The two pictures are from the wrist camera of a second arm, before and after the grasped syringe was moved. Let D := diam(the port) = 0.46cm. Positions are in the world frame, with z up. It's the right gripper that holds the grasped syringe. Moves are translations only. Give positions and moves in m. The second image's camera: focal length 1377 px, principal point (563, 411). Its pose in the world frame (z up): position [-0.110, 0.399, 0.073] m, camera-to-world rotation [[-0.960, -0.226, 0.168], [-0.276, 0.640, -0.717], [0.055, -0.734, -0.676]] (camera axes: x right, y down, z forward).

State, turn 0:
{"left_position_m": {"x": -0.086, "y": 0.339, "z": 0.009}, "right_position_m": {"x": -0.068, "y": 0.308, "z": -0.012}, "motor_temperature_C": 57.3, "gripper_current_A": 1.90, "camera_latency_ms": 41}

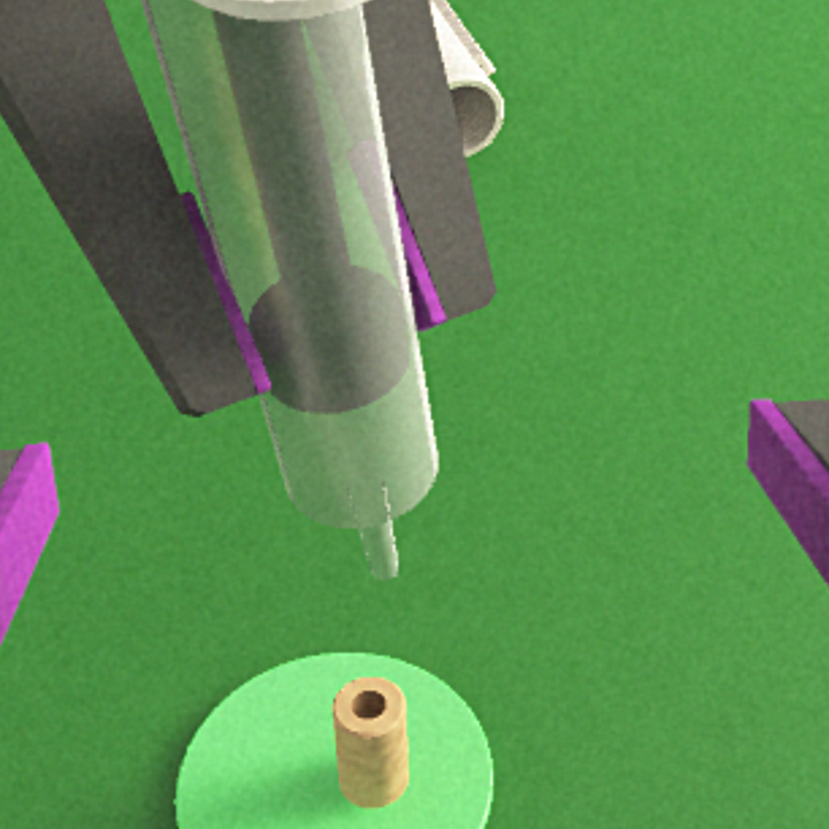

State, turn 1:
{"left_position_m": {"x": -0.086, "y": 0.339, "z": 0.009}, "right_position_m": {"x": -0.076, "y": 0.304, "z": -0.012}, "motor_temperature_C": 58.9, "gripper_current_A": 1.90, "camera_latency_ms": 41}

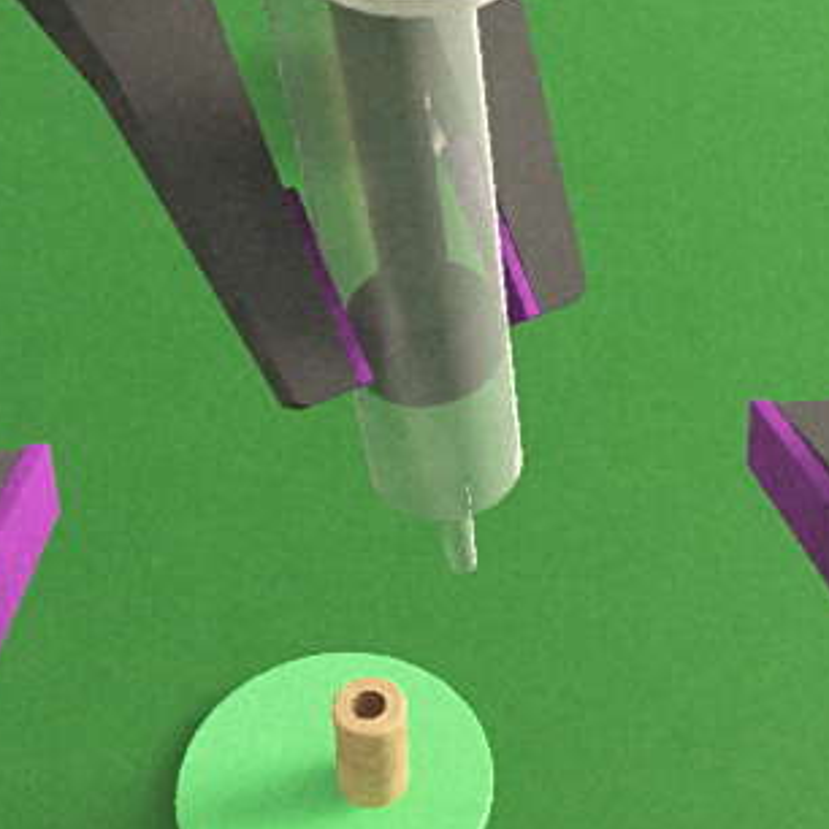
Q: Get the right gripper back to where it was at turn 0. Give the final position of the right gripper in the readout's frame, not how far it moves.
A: {"x": -0.068, "y": 0.308, "z": -0.012}
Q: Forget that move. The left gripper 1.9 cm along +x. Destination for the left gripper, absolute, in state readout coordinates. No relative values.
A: {"x": -0.067, "y": 0.339, "z": 0.009}
